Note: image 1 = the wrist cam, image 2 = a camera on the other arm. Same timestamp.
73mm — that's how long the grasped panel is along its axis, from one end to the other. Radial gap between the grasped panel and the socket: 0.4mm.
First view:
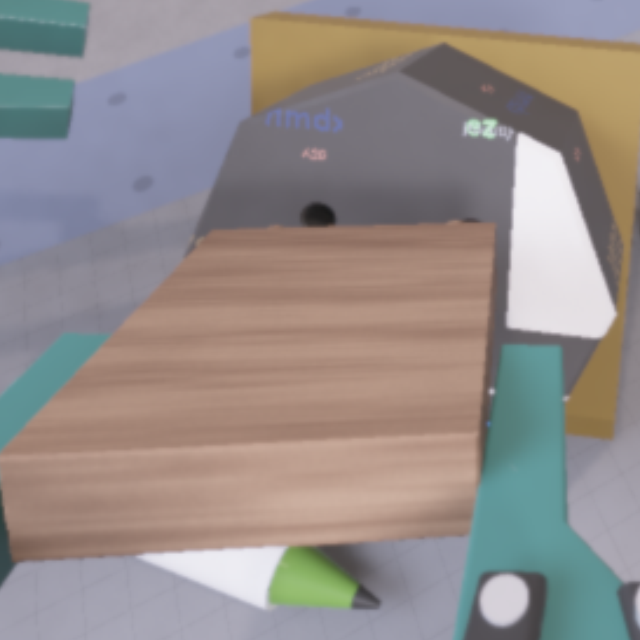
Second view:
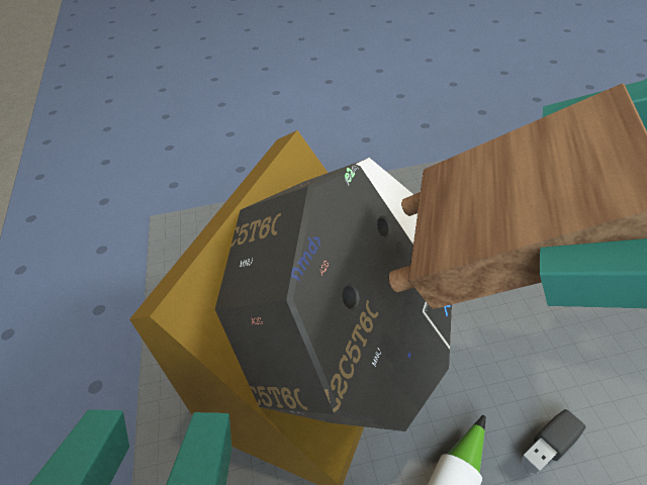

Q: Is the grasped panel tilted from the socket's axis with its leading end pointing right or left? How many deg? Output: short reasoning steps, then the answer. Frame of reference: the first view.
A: Leading end at x=368, y=237
50 mm back along its center line: x=301, y=382
If it were straight, that would be at x=238, y=384
The difference has a component of 60.4 px right
At about 6.8 px/mm, that's 60.4 / 6.8 = 8.9 mm
Its tail end leans asin(8.9 / 50) = 10° that way, so its leading end points left
Answer: left, 10°
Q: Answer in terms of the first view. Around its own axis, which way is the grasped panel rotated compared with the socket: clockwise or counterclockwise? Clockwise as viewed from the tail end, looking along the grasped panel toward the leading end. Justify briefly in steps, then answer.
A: Across its leading end, its midline runs from x=261, y=240 to x=472, y=234
Matched to the socket, that would run from x=261, y=233 to x=472, y=240
So it's rolled about 4° counterclockwise
Answer: counterclockwise
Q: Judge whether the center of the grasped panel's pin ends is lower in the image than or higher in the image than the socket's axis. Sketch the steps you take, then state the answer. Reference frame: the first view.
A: Leading end at x=368, y=237, socket at x=395, y=228
Gap along the axis ≈ 16.5 mm
Pushed straight in, it lands at x=395, y=206
Its miss has a component of 21.7 px up in the image
Scale that way ≈ 4.21 px/mm
Offset = 21.7 / 4.21 = 5.2 mm
Answer: higher
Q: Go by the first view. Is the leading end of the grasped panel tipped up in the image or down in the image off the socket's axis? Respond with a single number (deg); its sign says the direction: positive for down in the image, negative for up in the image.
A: 0
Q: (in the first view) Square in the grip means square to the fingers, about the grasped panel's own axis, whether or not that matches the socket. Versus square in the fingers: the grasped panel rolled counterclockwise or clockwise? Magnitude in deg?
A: counterclockwise, 1°
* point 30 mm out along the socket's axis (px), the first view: x=341, y=293
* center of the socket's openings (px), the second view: x=368, y=259
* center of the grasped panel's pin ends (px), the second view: x=399, y=242
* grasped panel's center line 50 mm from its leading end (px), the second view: x=558, y=186
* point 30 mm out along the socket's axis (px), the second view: x=443, y=246
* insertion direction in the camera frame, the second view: [-0.73, 0.17, 0.66]
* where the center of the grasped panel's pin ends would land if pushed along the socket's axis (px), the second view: x=361, y=249
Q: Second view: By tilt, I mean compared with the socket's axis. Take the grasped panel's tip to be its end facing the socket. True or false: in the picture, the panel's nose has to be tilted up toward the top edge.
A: True
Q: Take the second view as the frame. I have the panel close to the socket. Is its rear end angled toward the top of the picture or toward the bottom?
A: Top
